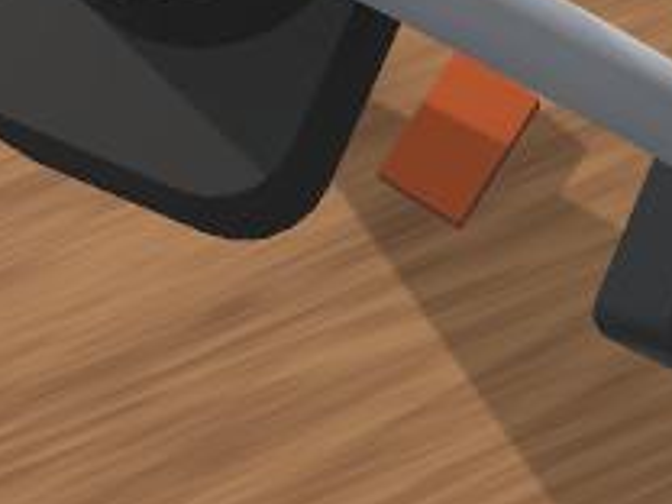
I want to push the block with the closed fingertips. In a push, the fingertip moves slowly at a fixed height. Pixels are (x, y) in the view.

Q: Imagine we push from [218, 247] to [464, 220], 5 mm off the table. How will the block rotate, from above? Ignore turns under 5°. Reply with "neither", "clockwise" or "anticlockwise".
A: anticlockwise

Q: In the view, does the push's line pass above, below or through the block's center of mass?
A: Below it
